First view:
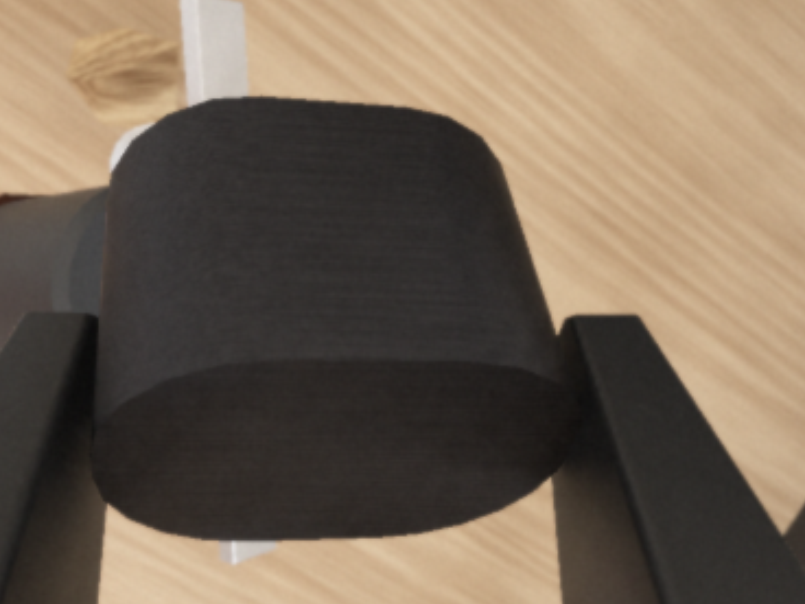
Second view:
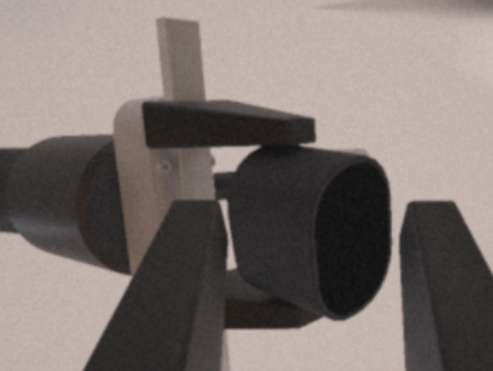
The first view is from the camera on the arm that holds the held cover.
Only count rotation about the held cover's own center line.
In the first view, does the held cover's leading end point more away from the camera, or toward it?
away

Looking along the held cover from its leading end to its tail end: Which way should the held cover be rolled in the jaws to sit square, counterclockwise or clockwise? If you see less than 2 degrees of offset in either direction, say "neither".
clockwise
